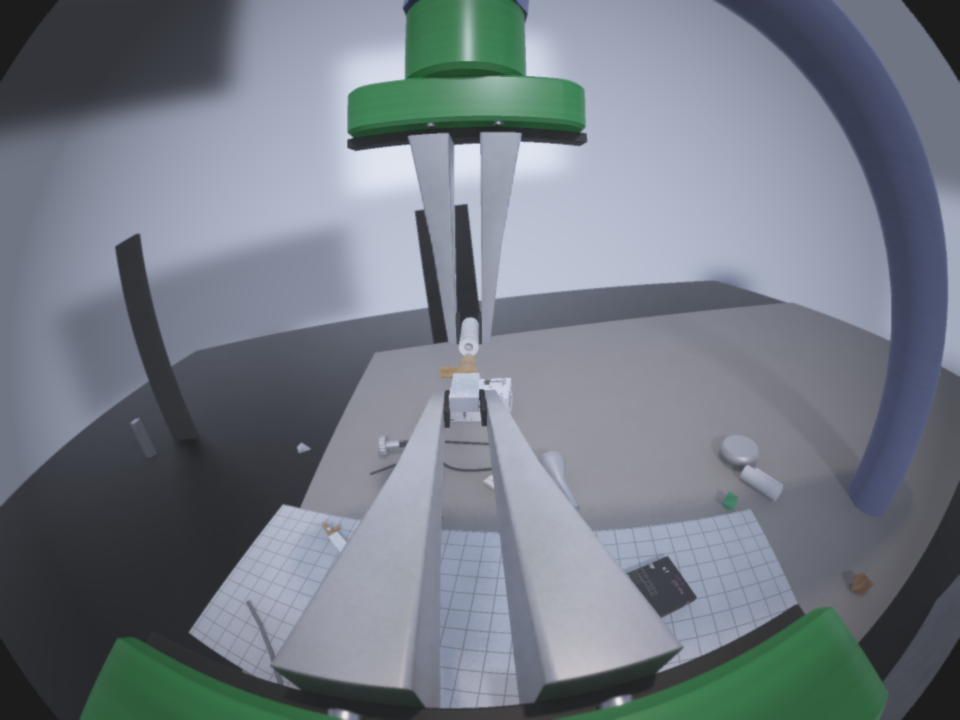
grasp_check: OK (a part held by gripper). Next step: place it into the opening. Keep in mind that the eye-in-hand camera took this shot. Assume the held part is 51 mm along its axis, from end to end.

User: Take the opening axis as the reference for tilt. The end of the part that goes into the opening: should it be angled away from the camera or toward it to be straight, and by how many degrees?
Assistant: Toward the camera, 3.2°

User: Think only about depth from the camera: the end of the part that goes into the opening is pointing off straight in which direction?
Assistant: Away from the camera

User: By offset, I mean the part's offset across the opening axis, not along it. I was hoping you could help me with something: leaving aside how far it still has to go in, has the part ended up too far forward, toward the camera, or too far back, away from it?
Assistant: forward
